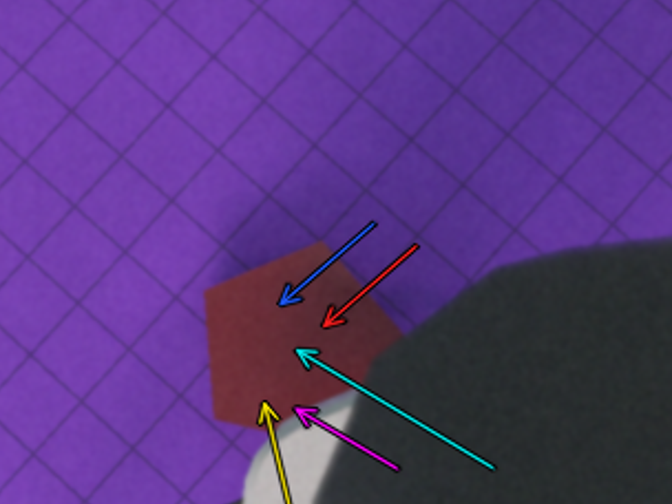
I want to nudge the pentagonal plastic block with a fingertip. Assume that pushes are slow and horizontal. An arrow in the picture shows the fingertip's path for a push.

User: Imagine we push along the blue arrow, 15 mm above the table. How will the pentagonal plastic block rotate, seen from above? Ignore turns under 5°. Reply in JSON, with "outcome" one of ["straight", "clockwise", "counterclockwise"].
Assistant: {"outcome": "counterclockwise"}
